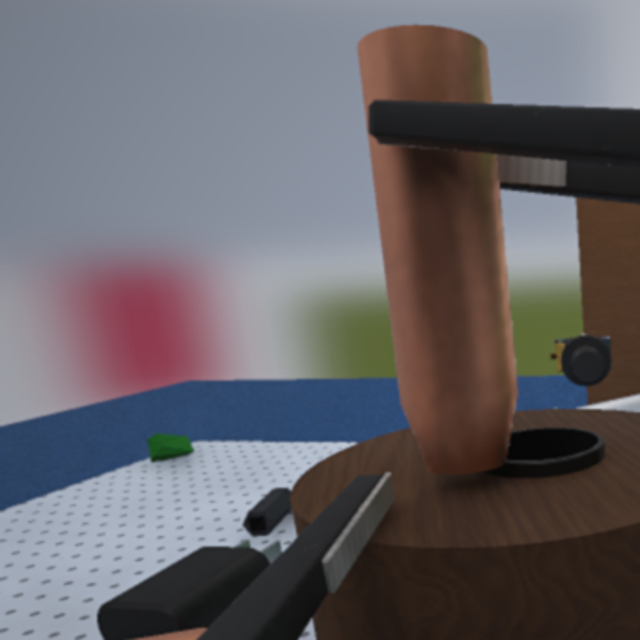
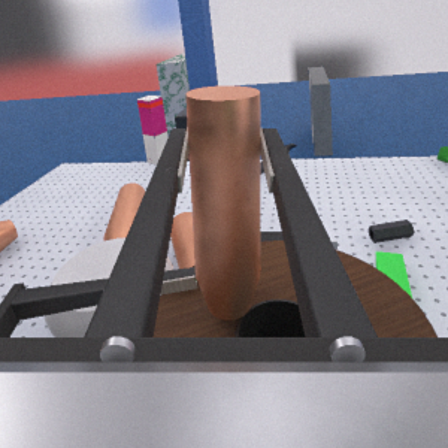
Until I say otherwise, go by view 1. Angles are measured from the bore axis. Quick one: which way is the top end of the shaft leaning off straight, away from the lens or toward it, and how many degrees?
Away from the lens, 5°

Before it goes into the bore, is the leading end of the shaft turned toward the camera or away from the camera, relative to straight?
toward

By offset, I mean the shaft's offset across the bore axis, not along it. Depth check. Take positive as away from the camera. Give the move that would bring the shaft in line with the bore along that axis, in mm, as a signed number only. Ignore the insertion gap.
+16

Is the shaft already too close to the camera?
Yes

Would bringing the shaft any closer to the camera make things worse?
Yes

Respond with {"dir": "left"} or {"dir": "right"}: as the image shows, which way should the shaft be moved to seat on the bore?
{"dir": "right"}

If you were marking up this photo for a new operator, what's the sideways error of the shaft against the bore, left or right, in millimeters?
Left, 19 mm

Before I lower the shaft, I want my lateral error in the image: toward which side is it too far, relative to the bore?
The left.
